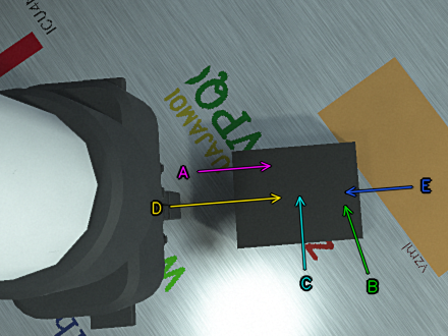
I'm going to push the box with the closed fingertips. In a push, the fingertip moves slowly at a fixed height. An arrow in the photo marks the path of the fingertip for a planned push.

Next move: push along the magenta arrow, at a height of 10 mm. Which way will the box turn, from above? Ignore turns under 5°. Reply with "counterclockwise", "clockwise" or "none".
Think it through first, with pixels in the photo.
The push goes from (198, 171) to (269, 165).
In the photo, it goes mostly right.
The center of mass is at (298, 195).
The push's line passes above the center of mass.
Pushing right, above the center of mass, turns it clockwise.
Answer: clockwise
